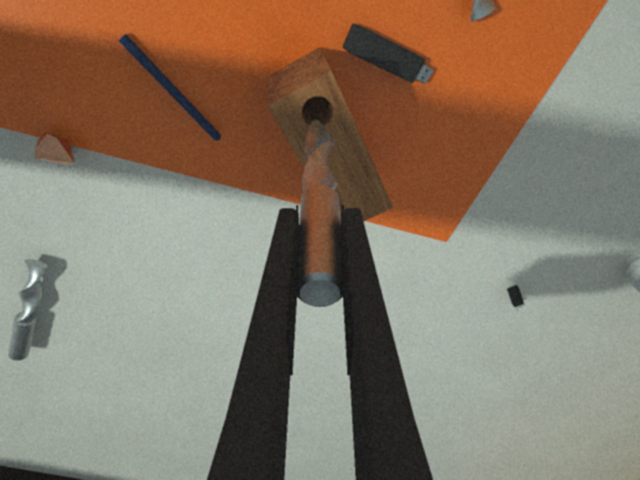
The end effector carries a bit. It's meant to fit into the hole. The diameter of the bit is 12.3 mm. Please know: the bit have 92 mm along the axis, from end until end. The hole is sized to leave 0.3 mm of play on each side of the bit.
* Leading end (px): (319, 131)
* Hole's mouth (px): (317, 112)
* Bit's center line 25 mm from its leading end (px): (319, 160)
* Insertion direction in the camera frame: [-0.11, -0.59, 0.80]
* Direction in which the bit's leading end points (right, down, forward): [0.00, -0.64, 0.77]
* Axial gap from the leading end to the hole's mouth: 2.0 mm
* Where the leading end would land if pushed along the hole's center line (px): (319, 129)

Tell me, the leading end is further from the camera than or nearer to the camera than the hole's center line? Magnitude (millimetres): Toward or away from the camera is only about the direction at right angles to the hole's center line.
Further, 7.4 mm

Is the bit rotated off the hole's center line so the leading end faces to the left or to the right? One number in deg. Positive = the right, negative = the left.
7

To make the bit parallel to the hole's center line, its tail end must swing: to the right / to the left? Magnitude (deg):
Right, 7°

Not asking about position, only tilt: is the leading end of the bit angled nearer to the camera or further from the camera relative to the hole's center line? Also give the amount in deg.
Nearer, 1°

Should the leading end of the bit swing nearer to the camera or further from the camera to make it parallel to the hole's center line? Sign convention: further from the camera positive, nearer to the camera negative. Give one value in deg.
1
